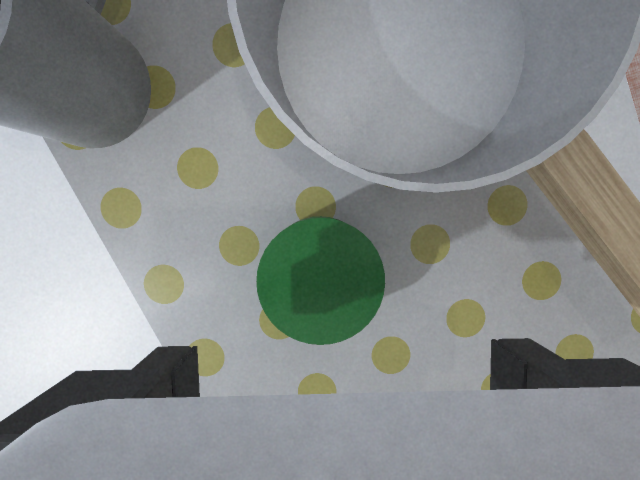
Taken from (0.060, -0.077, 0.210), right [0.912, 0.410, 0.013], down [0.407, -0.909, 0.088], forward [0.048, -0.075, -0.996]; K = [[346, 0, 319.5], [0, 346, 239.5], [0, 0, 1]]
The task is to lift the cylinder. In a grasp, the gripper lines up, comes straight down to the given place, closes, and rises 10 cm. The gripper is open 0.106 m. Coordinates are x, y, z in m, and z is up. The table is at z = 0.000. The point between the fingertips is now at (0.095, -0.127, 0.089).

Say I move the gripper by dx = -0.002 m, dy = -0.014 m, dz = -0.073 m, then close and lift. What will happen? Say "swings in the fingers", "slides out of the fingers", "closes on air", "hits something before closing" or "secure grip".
slides out of the fingers

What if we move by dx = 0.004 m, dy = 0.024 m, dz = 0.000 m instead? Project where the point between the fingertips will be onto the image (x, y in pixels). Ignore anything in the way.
(383, 320)

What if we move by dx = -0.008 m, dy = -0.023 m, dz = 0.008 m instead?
(297, 434)

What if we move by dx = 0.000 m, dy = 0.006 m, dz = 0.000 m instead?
(352, 359)
